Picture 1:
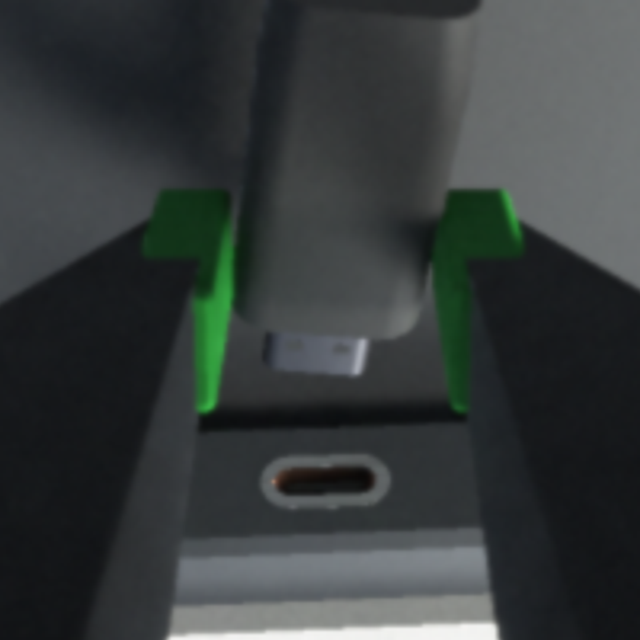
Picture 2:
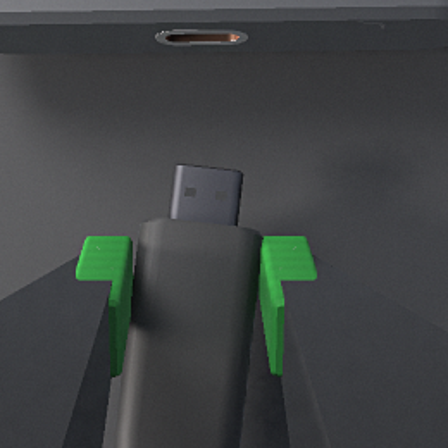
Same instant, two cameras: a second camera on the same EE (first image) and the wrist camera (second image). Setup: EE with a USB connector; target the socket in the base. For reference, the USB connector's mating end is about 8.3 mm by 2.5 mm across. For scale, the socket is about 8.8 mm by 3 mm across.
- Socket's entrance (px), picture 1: (325, 480)
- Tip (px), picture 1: (313, 362)
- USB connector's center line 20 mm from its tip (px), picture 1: (344, 183)
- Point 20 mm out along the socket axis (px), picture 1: (325, 329)
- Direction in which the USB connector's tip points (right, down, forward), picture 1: [-0.12, 0.70, 0.71]
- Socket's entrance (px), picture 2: (201, 37)
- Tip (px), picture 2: (209, 168)
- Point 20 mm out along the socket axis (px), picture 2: (201, 201)
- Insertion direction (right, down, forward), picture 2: [0.00, -0.99, 0.12]
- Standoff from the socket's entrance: 16.1 mm
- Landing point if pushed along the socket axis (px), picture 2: (209, 37)
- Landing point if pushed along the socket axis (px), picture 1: (314, 481)
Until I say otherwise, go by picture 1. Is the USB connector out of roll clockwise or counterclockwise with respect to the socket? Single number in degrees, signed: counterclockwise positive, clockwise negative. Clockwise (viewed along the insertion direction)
-3
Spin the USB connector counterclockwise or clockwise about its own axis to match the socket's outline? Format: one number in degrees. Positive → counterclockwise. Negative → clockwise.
3
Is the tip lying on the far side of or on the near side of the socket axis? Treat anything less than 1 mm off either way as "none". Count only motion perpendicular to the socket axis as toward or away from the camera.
none
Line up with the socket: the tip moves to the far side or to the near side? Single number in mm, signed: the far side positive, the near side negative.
0.1
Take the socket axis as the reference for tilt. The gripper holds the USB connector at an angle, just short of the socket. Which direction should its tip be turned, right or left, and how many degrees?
Right, 7 degrees
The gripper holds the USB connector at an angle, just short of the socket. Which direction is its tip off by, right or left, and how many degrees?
Left, 7 degrees
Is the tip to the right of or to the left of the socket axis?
Left
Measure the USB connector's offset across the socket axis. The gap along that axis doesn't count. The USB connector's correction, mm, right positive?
0.9 mm
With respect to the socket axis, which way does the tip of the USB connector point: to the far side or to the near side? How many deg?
0 degrees
